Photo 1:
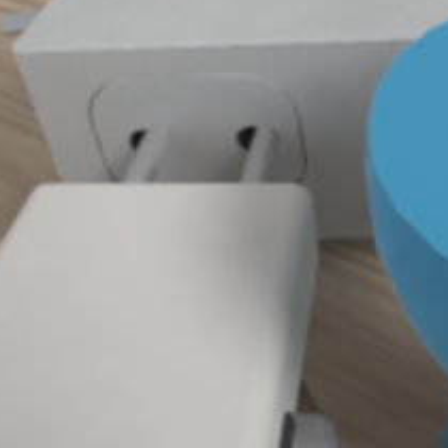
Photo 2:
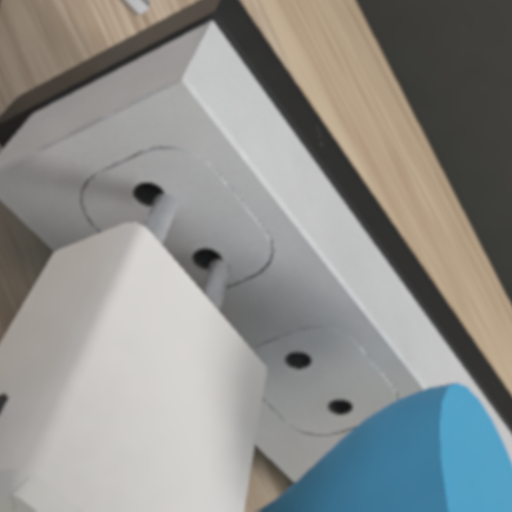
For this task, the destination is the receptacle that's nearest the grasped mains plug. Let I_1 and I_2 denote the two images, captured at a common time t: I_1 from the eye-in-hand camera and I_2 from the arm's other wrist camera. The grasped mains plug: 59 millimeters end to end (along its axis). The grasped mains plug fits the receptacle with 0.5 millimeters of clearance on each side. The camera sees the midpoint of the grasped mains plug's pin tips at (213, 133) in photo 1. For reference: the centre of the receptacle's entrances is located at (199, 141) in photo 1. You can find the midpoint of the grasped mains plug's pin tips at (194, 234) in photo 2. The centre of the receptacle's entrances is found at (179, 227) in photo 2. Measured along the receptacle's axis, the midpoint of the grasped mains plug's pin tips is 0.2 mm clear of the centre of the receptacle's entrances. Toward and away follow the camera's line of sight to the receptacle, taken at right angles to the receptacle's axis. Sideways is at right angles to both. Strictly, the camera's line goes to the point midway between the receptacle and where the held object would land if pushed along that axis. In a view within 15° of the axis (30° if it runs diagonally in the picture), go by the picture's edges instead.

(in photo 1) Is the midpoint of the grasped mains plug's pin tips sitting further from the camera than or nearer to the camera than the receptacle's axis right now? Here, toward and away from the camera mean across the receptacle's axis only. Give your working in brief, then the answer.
Photo 1: leading end at (213, 133), receptacle at (199, 141)
Photo 2: leading end at (194, 234), receptacle at (179, 227)
Let g be the gap along the axis, d the offset away from photo 1's camera, and s the offset to the right in photo 1
s ≈ 1.8 mm
In photo 1 it looks -1.8 mm out along the axis: 0.72 g + 0.69 d - 0.01 s = -1.8
In photo 2 it looks 3.3 mm across the axis (right is positive): -0.9 d + 0.44 s = 3.3
Solving: g = 0.2 mm, d = -2.8 mm
So: Nearer

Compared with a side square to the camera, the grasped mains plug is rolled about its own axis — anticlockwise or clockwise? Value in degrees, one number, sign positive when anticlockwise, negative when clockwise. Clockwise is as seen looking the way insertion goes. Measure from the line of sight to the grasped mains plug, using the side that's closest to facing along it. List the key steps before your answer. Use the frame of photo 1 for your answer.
Across its leading end, its midline runs from (147, 133) to (279, 133)
Square to the camera, that would run from (148, 114) to (277, 152)
So it's rolled about 22° anticlockwise
So: 22

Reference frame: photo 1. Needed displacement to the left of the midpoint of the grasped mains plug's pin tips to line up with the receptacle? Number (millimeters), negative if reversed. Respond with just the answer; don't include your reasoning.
1.8

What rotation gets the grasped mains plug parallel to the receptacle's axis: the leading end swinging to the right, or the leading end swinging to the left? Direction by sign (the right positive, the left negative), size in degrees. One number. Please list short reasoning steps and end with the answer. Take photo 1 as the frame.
Leading end at (213, 133)
30 mm back along its center line: (158, 286)
If it were straight, that would be at (158, 285)
The difference has a component of 0.1 px to the right
At about 7.34 px/mm, that's 0.1 / 7.34 = 0.0 mm
Its tail end leans asin(0.0 / 30) = 0° that way
So: 0
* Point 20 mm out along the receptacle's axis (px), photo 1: (164, 234)
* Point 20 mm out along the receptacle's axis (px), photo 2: (147, 310)
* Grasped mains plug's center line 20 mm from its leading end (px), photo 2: (165, 318)
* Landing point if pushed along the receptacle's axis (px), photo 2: (194, 234)
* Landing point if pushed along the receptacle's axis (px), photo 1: (213, 132)
